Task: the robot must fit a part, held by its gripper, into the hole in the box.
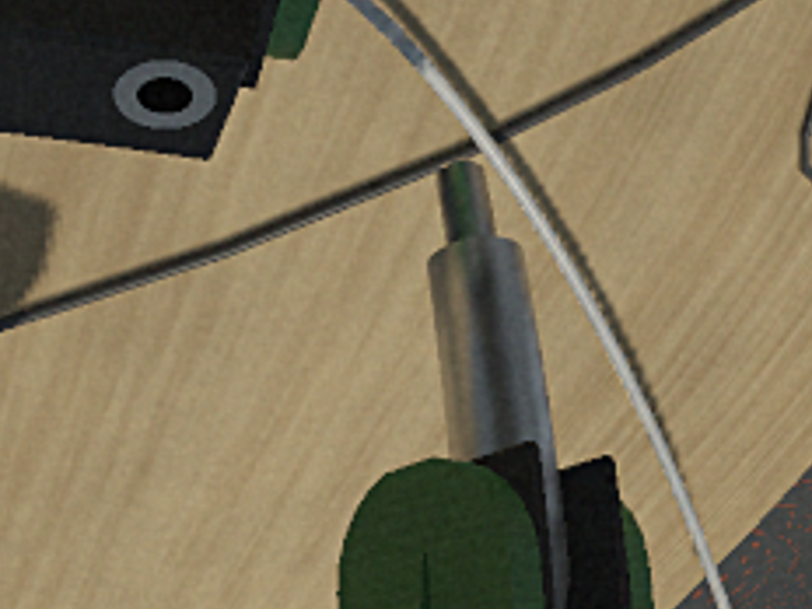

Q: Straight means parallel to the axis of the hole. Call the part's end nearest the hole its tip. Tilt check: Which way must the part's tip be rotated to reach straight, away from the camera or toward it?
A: The tip must be rotated 4° away from the camera.
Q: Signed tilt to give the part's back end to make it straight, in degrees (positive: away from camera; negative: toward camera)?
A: -4°
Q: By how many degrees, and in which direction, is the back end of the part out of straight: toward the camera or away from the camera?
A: 4°, away from the camera
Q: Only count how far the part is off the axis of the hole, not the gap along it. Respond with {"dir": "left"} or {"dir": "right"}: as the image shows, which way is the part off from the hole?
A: {"dir": "right"}
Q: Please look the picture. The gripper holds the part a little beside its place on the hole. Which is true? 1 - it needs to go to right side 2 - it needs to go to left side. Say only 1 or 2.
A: 2
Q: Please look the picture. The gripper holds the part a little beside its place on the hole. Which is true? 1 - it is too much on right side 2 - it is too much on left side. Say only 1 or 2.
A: 1
